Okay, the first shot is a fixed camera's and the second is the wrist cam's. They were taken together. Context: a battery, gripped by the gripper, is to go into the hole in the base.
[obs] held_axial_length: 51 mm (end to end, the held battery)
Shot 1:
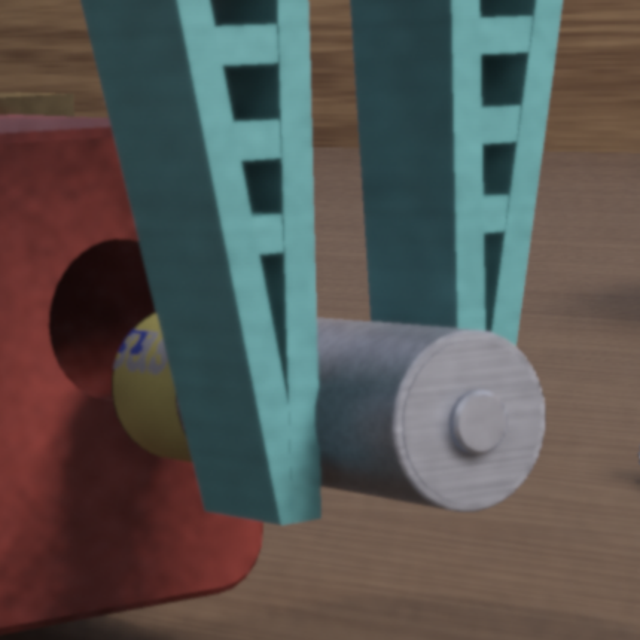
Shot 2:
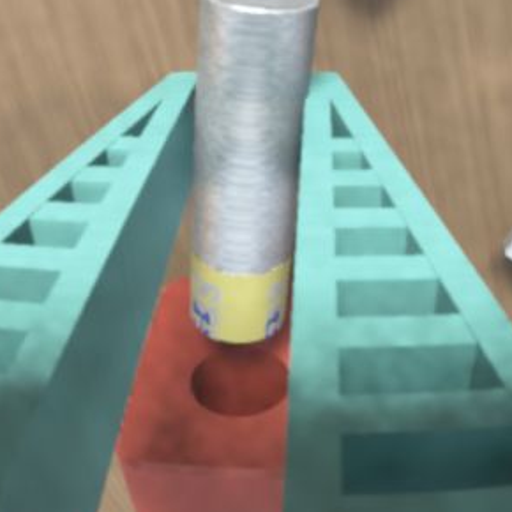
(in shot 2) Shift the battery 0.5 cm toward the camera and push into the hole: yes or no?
No. Swing the battery's back end 6 deg left and 4 deg away from the camera, pivoting on its tip. Then make that move, and push it straight in.
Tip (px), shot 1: [177, 382]
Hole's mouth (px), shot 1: [118, 319]
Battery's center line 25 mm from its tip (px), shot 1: [311, 400]
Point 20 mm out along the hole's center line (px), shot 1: [238, 337]
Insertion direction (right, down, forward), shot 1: [-0.60, -0.09, 0.80]
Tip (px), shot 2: [237, 313]
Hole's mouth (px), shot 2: [240, 380]
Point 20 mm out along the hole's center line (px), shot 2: [231, 277]
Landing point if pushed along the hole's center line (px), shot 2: [241, 358]
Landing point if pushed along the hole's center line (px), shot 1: [123, 373]
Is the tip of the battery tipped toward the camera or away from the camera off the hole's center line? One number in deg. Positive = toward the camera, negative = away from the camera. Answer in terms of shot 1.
-7
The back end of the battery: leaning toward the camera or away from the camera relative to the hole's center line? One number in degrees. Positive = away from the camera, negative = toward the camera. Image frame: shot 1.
-7
